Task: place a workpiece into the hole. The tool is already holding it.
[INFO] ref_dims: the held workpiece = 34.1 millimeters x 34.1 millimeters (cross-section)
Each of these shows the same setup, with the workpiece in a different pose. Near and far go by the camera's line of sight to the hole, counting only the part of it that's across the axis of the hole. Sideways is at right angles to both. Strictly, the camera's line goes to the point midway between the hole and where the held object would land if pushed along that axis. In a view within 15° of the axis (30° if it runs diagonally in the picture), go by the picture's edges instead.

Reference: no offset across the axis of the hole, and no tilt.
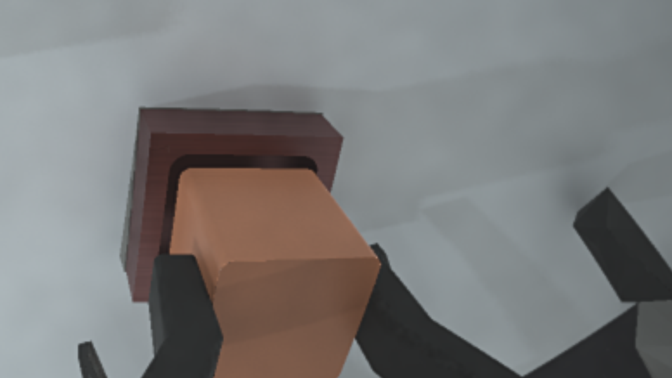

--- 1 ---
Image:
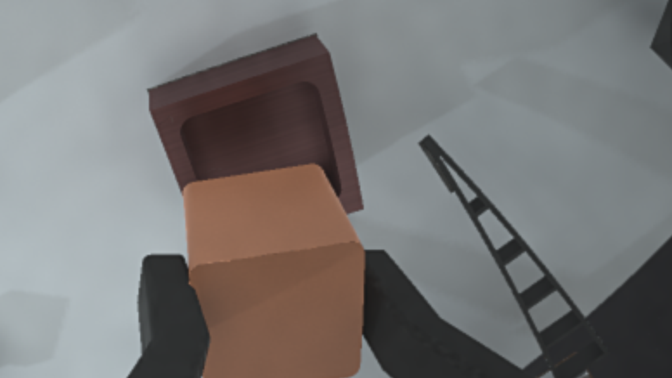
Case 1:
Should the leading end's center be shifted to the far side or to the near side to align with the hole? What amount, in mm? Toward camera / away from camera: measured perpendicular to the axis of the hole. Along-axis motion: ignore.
Near side, 7.9 mm
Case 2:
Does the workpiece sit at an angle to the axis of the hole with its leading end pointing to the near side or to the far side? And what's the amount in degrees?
Far side, 5°
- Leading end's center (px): (258, 236)
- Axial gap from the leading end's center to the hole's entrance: 19.9 mm

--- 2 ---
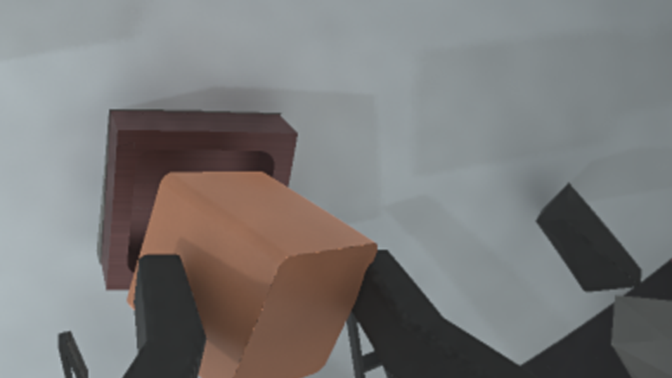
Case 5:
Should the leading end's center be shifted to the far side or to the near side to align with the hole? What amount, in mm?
Far side, 6.9 mm
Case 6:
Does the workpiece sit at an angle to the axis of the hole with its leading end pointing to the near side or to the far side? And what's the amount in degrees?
Near side, 14°
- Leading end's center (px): (199, 238)
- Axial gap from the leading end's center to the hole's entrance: 19.6 mm

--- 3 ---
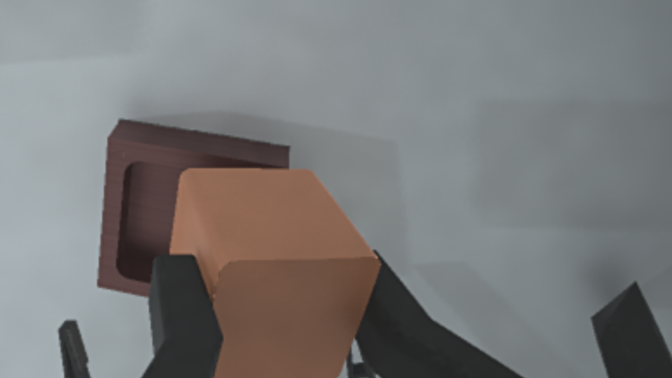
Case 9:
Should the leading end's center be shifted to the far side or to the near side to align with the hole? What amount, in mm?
Far side, 12.7 mm
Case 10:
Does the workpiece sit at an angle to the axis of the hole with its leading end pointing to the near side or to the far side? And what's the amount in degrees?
Near side, 1°
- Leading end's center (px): (240, 231)
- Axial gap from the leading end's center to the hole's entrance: 15.0 mm

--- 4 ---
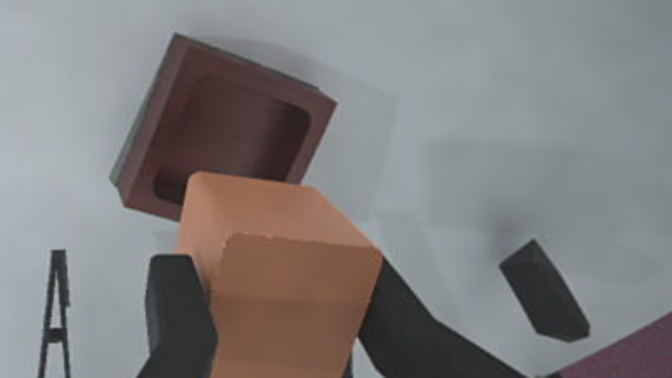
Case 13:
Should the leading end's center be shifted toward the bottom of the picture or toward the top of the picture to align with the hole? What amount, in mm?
Up, 12.5 mm
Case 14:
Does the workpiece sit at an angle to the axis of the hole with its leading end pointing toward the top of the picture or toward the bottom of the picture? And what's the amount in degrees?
Down, 6°
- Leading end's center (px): (243, 245)
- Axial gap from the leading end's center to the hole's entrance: 28.1 mm

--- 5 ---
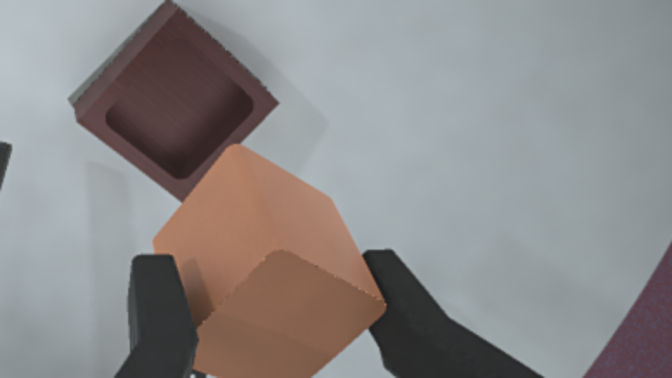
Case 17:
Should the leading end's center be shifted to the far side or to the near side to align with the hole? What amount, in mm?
Near side, 3.8 mm
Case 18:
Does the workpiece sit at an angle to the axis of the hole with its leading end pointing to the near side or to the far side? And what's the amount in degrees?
Near side, 4°
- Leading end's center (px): (244, 223)
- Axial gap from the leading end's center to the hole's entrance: 62.7 mm

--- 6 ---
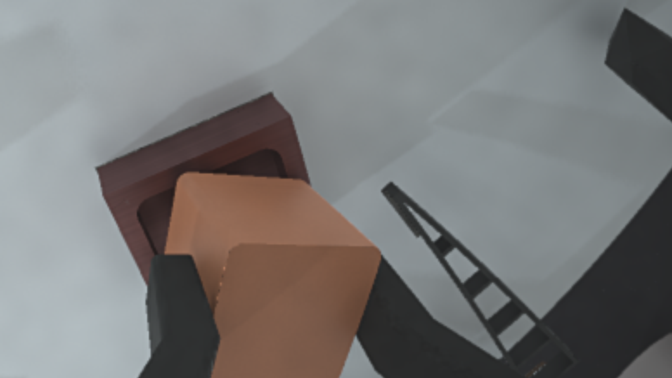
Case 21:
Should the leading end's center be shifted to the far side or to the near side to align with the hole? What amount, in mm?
Far side, 0.5 mm
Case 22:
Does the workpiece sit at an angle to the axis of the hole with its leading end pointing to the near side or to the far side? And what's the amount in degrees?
Far side, 5°
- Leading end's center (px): (233, 241)
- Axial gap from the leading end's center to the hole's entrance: 4.2 mm
